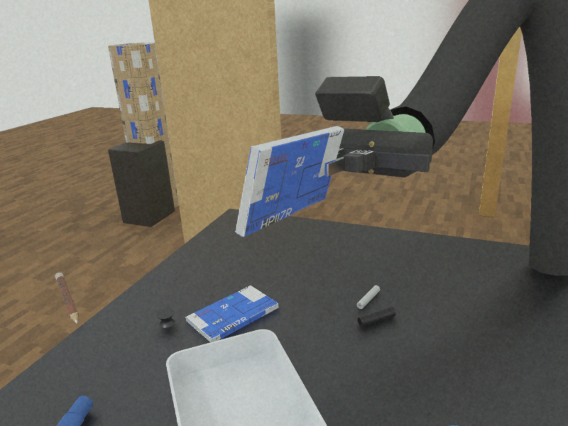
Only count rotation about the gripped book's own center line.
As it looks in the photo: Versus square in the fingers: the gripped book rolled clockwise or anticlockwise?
clockwise
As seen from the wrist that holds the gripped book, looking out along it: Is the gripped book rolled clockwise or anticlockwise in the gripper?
anticlockwise
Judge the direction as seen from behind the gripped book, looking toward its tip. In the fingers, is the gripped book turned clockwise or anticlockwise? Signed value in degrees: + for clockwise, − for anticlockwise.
-16.8
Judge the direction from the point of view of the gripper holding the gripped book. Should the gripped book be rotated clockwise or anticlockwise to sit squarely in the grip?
clockwise
